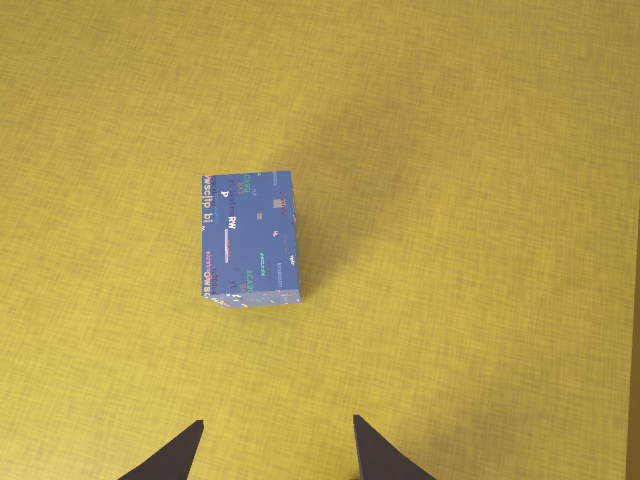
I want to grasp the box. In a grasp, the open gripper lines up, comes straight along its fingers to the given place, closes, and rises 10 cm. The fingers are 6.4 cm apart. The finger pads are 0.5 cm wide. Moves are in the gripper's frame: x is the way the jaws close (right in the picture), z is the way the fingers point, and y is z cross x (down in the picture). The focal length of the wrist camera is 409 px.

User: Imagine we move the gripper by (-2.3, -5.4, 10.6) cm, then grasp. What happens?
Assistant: It's held firmly, and lifts cleanly.
